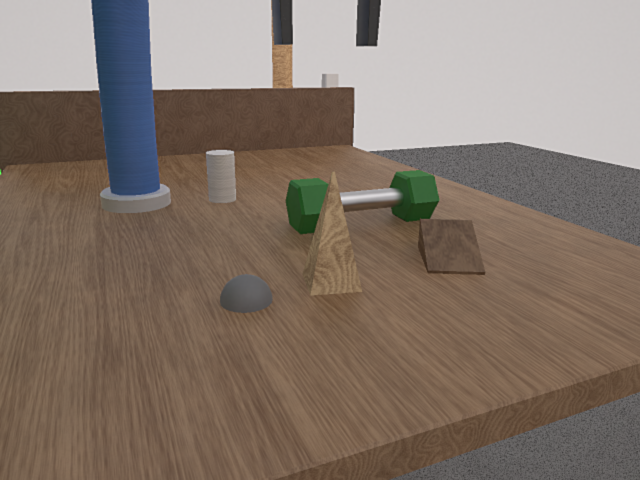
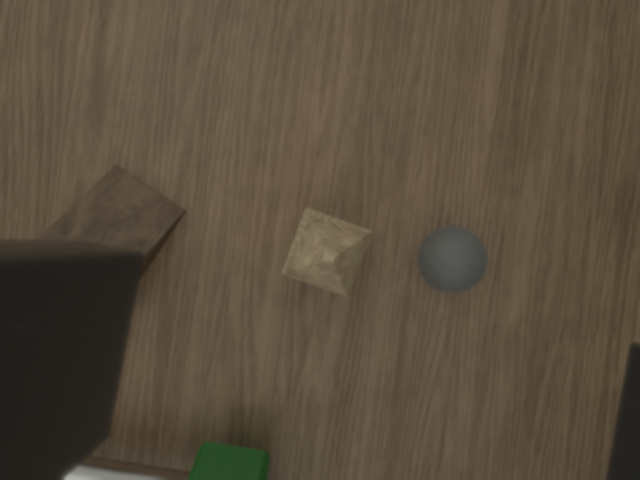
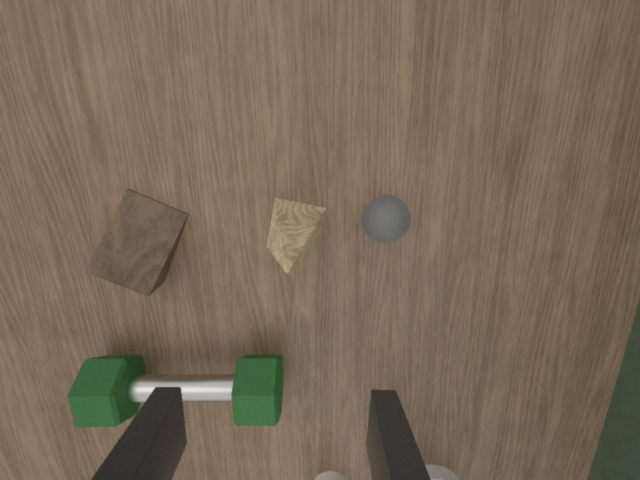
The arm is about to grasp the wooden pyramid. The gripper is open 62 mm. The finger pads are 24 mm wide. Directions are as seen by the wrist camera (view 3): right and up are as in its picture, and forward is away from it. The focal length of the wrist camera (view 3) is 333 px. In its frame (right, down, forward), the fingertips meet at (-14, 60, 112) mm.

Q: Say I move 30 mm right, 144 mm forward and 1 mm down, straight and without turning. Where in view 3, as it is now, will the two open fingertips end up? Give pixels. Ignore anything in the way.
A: (299, 317) and (379, 319)

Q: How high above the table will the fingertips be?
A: 65 mm

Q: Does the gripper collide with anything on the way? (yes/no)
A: no

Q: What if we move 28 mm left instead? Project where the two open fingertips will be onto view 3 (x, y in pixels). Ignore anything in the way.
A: (99, 416) and (285, 418)
